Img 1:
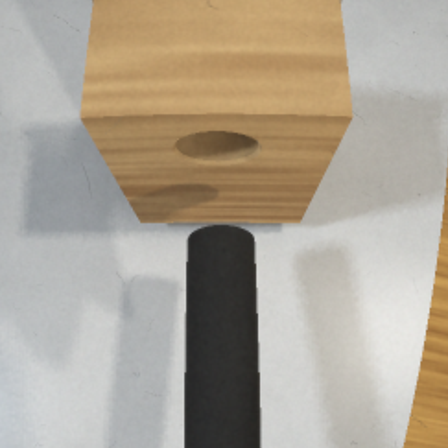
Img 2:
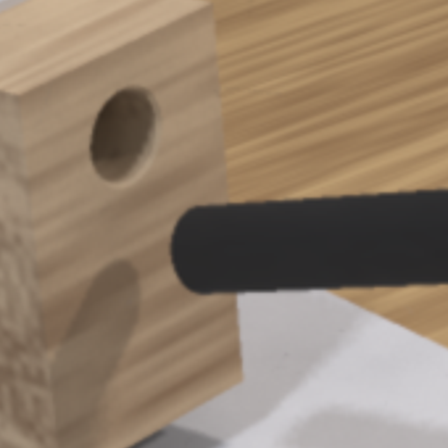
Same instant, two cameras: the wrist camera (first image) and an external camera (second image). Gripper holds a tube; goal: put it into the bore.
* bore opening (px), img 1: (217, 149)
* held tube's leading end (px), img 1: (220, 241)
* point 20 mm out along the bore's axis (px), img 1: (216, 243)
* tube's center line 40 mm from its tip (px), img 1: (222, 414)
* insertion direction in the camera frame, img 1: [0.01, -0.99, 0.14]
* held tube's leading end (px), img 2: (202, 250)
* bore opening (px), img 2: (126, 136)
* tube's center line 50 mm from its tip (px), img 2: (417, 238)
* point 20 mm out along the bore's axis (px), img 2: (211, 159)
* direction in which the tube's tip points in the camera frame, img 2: [-0.63, -0.03, 0.78]
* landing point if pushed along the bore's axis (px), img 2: (138, 231)
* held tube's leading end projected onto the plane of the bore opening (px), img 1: (221, 179)
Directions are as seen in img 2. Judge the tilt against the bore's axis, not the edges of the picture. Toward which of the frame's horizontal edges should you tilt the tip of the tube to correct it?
Toward the top edge
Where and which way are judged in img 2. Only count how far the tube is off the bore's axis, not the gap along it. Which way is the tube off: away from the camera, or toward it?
away
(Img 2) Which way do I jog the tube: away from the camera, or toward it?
toward
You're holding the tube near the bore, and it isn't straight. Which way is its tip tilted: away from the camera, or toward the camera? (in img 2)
away
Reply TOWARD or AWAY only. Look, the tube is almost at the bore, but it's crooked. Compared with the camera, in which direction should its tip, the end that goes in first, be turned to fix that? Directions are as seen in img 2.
TOWARD
